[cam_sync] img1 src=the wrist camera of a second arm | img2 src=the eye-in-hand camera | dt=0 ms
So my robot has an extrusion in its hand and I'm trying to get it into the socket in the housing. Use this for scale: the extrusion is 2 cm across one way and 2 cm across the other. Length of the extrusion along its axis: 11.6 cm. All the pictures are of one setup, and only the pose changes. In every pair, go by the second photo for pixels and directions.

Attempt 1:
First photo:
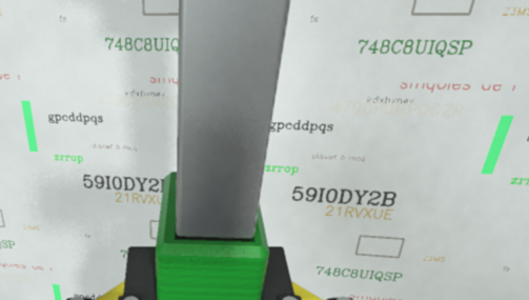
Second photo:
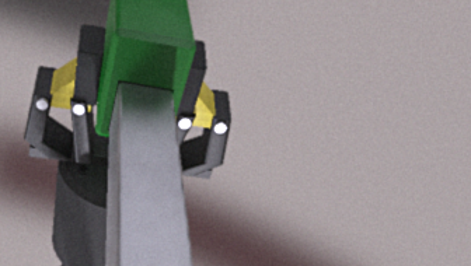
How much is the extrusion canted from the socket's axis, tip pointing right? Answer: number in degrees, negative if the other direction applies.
-0.2
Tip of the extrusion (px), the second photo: [140, 112]
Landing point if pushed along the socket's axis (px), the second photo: [140, 110]

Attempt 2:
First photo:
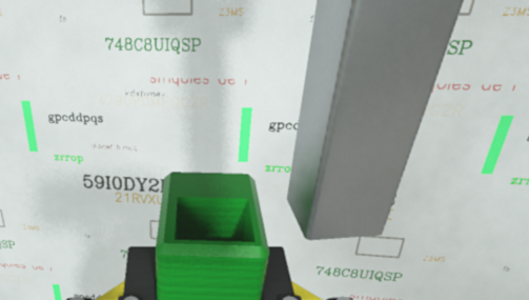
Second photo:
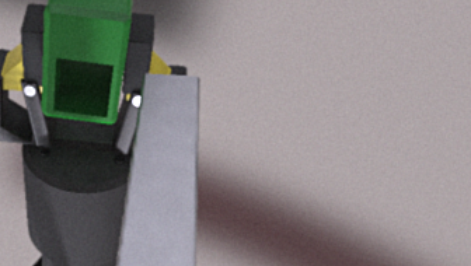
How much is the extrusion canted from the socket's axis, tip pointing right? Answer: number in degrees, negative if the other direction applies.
2.8
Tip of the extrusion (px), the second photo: [168, 101]
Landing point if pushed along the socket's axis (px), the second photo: [168, 98]

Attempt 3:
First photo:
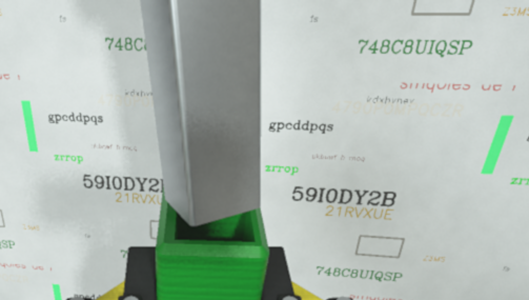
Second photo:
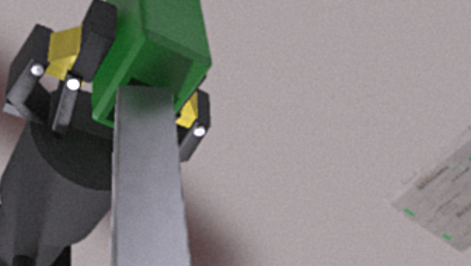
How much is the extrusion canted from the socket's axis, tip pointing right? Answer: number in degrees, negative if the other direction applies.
1.5
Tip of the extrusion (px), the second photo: [142, 112]
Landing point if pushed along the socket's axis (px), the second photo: [141, 105]

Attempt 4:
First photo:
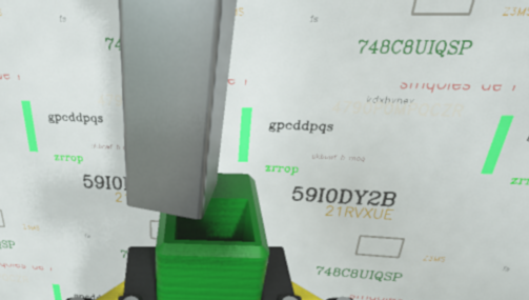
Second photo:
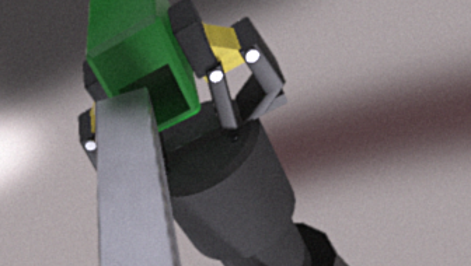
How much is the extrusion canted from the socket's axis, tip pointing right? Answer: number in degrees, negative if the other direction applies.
-1.7
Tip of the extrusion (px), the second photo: [127, 119]
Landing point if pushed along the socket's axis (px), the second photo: [126, 110]
